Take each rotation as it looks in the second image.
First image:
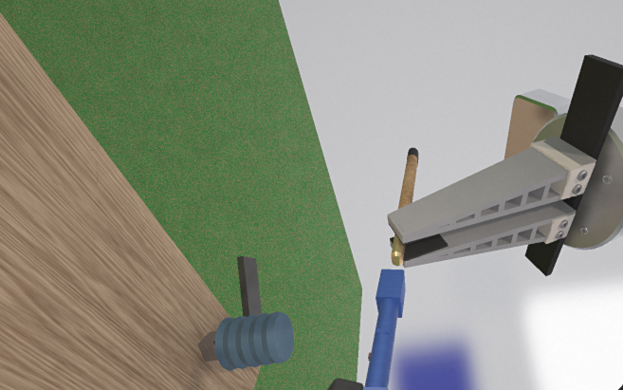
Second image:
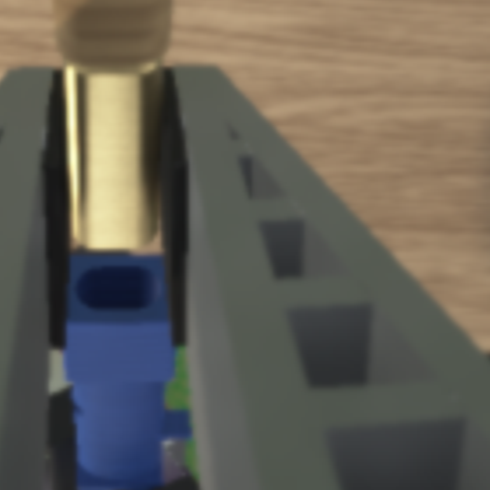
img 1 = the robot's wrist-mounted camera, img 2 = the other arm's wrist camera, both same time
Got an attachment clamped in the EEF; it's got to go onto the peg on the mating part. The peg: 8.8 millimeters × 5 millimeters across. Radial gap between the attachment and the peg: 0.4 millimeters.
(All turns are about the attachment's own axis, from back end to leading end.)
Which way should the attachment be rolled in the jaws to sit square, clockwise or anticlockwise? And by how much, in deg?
Anticlockwise, 27°
